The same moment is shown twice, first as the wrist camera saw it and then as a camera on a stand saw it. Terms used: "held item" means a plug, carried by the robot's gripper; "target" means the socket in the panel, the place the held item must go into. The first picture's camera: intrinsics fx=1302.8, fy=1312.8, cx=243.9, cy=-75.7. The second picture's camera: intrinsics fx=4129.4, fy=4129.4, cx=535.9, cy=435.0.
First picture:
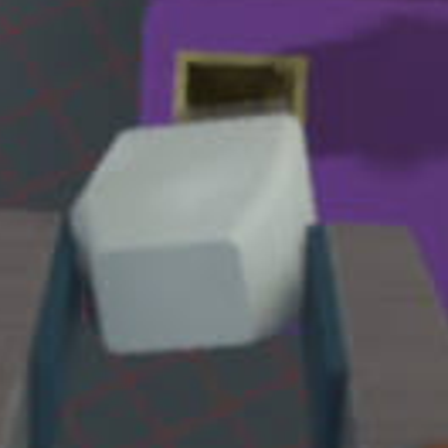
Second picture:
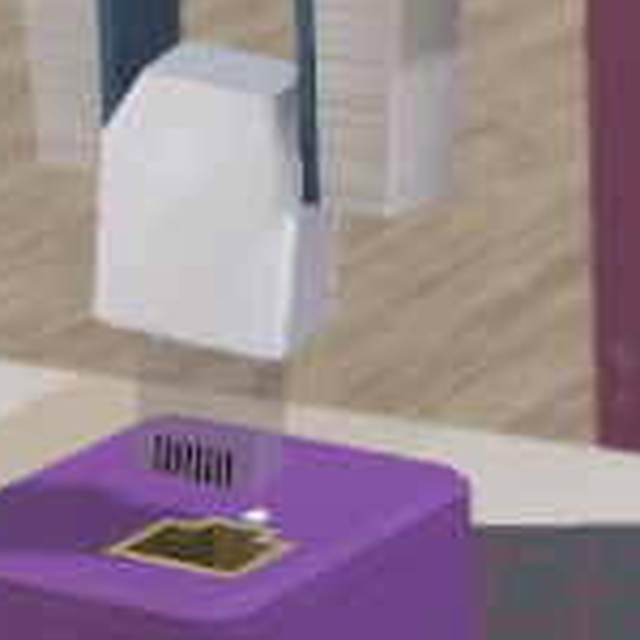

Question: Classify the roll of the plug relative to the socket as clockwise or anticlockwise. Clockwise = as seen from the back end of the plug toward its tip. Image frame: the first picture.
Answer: Anticlockwise

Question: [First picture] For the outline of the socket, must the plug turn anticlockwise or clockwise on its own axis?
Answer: Clockwise

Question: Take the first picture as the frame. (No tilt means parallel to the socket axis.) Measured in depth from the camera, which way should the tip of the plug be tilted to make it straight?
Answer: Toward the camera

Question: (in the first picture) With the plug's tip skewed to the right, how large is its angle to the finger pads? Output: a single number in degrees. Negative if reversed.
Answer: 9

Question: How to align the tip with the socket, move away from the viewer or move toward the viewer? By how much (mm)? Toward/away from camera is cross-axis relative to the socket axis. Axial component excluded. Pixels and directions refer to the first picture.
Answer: 2 mm toward

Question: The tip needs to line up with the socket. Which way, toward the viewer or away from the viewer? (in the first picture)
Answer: Toward

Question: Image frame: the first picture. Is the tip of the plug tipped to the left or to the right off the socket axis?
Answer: Right
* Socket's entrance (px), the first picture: [239, 94]
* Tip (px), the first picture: [238, 131]
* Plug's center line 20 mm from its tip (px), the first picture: [208, 205]
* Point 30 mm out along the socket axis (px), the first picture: [244, 213]
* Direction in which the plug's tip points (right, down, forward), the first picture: [0.13, -0.19, 0.97]
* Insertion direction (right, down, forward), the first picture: [-0.02, -0.23, 0.97]
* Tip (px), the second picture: [207, 470]
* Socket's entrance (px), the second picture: [200, 548]
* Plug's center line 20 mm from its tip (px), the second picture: [218, 266]
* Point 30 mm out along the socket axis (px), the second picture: [180, 228]
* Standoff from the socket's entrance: 7 mm
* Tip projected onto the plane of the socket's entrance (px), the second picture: [212, 543]
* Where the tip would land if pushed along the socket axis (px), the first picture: [237, 107]
